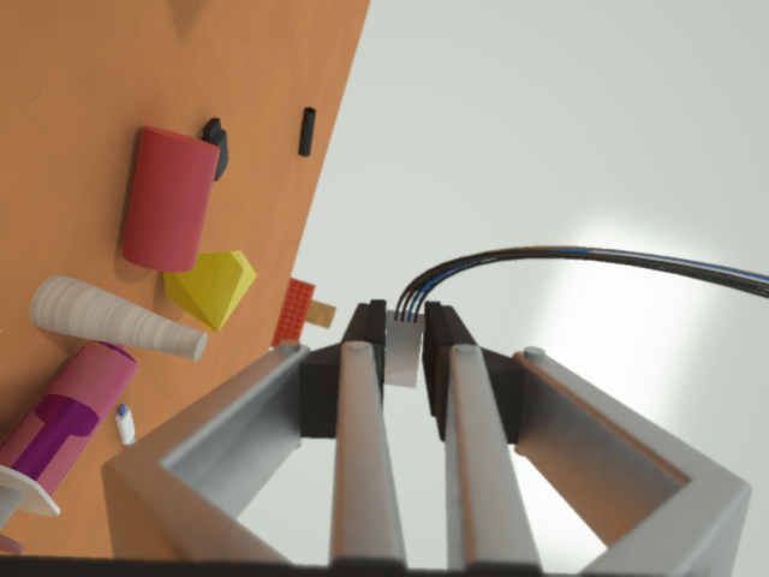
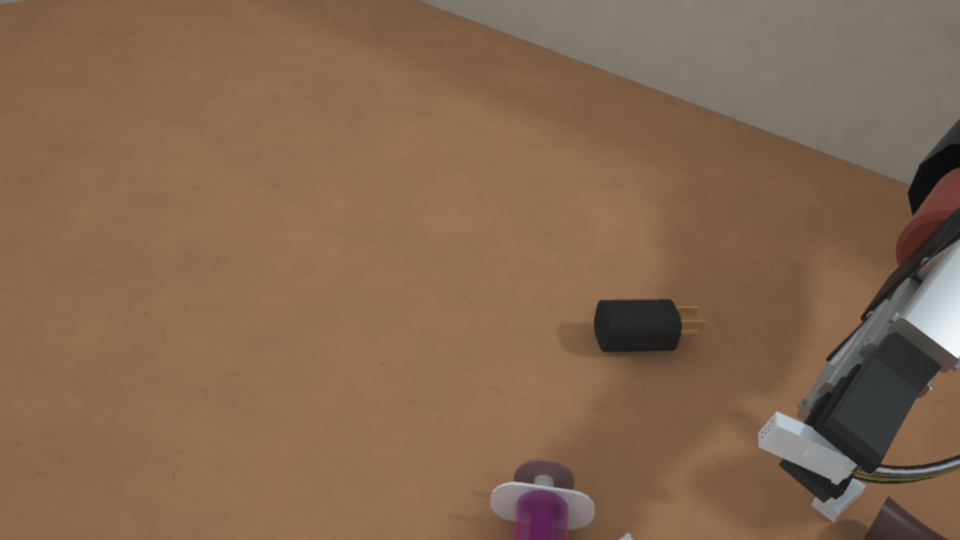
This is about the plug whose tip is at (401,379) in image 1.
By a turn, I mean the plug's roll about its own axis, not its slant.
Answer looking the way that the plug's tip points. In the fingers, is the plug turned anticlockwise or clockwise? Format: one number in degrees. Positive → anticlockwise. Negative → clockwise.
-7
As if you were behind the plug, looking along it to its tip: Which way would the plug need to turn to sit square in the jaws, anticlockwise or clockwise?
anticlockwise
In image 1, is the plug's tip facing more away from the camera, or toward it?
away
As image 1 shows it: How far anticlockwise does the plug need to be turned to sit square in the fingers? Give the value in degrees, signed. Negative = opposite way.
7
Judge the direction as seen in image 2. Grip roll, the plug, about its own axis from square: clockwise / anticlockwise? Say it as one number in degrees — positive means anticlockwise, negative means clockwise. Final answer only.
7
